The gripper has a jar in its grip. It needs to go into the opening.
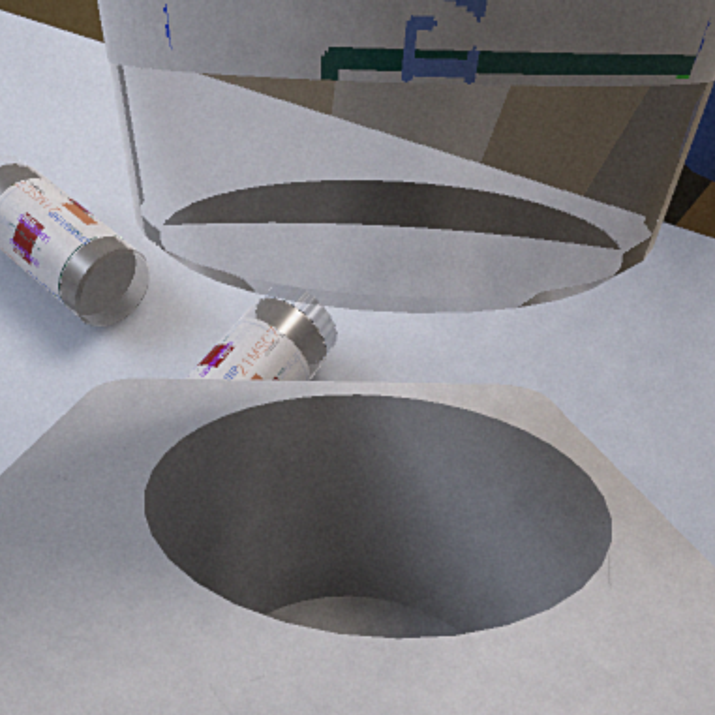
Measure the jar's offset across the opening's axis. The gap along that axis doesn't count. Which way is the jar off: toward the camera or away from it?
Away from the camera, 2.9 mm.
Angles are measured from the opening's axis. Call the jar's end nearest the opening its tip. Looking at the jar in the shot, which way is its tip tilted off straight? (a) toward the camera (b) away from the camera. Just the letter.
b
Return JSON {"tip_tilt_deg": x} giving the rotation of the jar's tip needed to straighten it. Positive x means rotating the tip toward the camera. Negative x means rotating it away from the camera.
{"tip_tilt_deg": 10}
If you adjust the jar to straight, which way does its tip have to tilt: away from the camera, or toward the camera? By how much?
Toward the camera, 10 degrees
